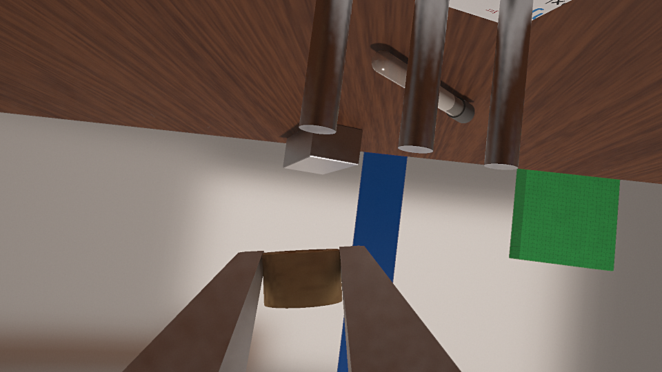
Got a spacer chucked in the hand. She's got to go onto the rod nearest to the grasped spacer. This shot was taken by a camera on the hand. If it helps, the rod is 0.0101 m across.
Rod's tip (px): (317, 129)
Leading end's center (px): (301, 250)
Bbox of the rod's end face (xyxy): [298, 124, 335, 134]
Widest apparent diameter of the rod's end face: 37 px
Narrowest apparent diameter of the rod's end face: 8 px
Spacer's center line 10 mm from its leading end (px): (302, 288)
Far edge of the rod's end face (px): (316, 133)
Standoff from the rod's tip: 32.9 mm
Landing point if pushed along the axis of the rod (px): (316, 132)
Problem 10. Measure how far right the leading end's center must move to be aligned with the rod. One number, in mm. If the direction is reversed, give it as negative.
+0.1
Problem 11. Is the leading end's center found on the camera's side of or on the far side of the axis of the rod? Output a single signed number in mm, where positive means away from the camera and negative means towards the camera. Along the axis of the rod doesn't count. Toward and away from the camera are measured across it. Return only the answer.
+3.2
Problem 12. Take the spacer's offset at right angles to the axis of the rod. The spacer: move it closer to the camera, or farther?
Closer
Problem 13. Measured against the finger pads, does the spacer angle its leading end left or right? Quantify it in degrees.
0 degrees
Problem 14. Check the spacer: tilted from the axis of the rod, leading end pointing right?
No
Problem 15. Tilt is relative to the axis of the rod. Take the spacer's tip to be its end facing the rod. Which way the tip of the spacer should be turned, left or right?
It should be turned to the right.
